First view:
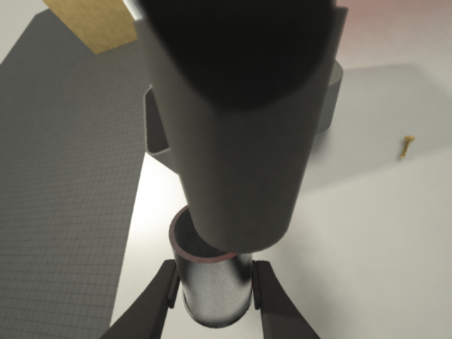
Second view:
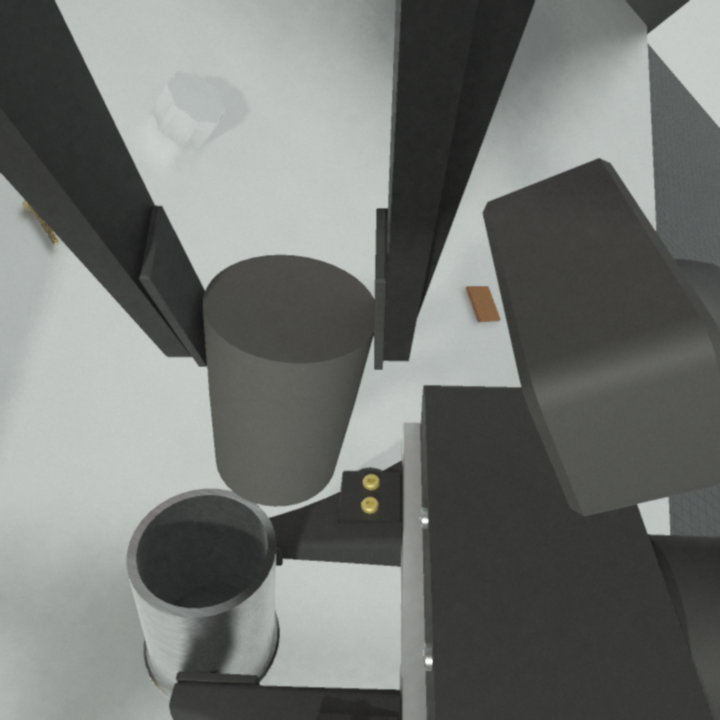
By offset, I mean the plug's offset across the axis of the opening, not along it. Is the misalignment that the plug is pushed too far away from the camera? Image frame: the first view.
No
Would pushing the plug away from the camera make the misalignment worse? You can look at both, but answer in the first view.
No
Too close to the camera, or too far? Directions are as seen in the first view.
Too close.
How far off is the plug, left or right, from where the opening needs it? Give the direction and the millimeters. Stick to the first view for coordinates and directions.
9.1 mm right
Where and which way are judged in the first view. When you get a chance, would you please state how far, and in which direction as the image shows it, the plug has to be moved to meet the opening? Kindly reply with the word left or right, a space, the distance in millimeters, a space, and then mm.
left 9.1 mm
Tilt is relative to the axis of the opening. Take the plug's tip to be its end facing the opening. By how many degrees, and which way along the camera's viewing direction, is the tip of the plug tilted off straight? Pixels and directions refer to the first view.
3° away from the camera
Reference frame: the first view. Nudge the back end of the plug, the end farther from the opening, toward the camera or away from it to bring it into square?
Away from it
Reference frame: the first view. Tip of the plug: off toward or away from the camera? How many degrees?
Away, 3°
